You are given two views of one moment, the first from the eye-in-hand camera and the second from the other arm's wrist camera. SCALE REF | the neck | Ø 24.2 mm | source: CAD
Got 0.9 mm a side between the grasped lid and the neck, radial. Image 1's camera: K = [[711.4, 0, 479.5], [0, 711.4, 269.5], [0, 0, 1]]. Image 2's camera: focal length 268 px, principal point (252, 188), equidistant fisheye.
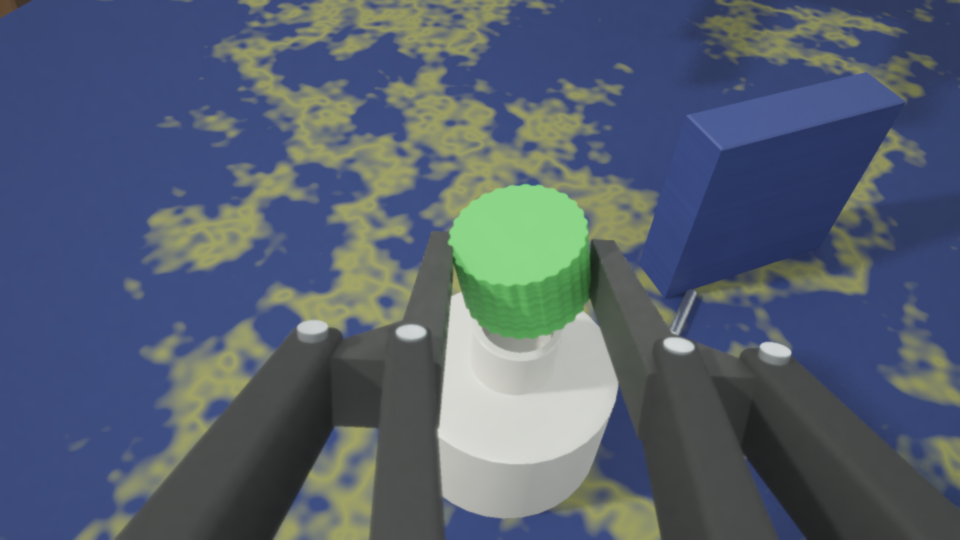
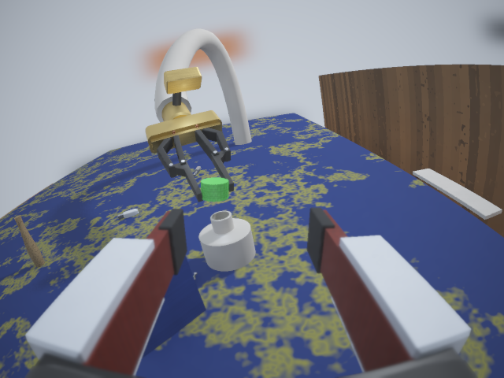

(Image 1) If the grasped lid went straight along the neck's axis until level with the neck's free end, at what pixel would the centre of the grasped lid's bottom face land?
(518, 338)

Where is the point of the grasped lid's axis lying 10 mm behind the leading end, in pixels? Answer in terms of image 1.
(521, 258)

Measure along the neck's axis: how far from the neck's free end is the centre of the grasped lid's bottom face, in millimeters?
20.5 mm

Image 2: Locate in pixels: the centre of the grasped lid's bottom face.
(215, 197)

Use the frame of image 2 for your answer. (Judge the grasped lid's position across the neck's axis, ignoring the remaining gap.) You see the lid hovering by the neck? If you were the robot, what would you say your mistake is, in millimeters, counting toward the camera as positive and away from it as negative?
-5.3 mm

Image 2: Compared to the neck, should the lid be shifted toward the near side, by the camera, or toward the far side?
Toward the near side, 5.3 mm.

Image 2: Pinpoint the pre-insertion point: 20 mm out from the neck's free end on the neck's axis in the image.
(216, 199)

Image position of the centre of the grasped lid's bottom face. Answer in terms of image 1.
(526, 286)

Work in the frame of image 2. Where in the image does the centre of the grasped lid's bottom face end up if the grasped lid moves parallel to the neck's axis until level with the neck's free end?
(219, 213)

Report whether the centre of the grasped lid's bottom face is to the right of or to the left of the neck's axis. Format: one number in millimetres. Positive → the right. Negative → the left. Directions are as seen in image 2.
-1.3

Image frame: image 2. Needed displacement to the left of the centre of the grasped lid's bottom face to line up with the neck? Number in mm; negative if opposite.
-1.3

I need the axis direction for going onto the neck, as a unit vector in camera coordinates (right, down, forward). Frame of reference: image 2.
[0.17, 0.92, 0.36]

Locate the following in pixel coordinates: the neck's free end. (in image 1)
(518, 321)

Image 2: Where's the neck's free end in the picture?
(220, 215)

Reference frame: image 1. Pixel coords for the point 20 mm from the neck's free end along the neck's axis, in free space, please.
(525, 271)

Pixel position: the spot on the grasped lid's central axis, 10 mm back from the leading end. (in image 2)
(214, 188)
